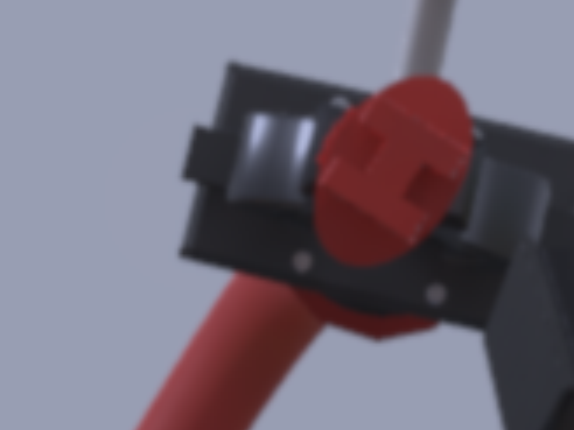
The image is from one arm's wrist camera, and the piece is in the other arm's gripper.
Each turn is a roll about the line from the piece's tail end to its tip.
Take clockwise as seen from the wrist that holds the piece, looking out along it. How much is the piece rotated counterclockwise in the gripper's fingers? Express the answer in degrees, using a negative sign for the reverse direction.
19.5
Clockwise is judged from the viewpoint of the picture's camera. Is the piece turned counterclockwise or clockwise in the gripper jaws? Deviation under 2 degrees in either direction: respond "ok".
Clockwise
